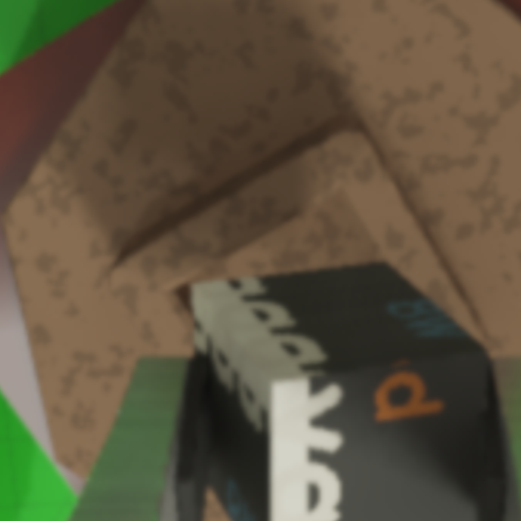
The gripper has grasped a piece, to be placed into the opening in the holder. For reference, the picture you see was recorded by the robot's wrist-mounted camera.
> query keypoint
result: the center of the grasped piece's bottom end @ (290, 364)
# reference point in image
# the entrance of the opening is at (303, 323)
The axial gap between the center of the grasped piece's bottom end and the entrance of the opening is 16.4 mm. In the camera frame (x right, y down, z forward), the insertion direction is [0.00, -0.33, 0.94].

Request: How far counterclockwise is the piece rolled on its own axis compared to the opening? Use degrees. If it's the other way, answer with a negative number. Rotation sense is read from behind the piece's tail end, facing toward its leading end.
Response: -31
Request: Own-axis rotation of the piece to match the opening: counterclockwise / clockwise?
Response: counterclockwise
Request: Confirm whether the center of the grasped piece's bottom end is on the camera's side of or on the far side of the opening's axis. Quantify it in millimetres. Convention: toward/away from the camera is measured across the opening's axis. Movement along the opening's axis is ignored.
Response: far side, 0.2 mm
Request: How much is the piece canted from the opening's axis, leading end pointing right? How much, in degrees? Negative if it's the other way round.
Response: -22
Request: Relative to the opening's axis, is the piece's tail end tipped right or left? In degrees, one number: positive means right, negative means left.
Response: 22
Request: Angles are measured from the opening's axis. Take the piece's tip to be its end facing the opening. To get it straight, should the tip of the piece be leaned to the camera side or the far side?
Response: Lean it 4° to the far side.
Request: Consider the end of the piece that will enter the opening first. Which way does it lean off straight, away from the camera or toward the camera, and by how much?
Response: Toward the camera, 4°
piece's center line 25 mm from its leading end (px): (367, 455)
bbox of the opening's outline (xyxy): [172, 195, 433, 444]
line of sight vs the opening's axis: 17 degrees
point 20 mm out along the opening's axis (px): (299, 373)
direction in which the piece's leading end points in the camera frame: [-0.36, -0.40, 0.84]
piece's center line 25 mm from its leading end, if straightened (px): (283, 439)
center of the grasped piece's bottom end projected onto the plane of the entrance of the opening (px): (294, 324)
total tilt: 22 degrees
